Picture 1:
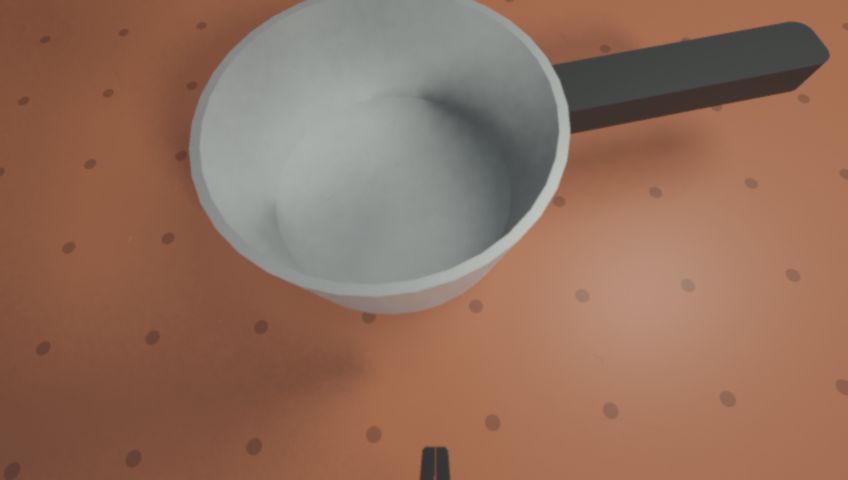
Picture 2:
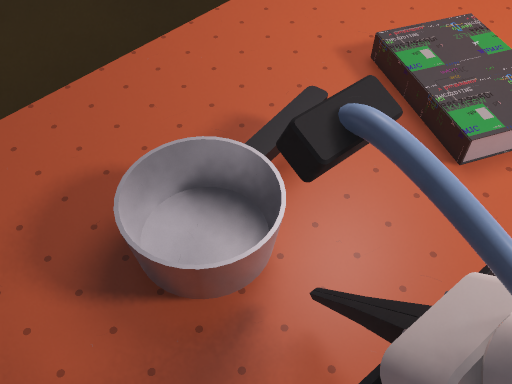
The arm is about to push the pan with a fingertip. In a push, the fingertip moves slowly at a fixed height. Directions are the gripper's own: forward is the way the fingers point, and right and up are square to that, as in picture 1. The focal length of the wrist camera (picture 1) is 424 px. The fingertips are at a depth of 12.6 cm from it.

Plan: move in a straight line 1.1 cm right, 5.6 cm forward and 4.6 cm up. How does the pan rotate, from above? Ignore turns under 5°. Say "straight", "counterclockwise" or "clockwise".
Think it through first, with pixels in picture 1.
The push goes from (435, 450) to (466, 229).
In picture 1, it goes mostly up.
The center of mass is at (405, 165). Projected to the push's height, it's at (404, 152).
The push's line passes right of the center of mass.
Pushing up, right of the center of mass, turns it counterclockwise.
Answer: counterclockwise

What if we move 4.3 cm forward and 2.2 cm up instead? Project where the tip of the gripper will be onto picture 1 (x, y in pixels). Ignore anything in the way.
(436, 303)

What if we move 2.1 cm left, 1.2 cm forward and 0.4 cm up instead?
(369, 406)
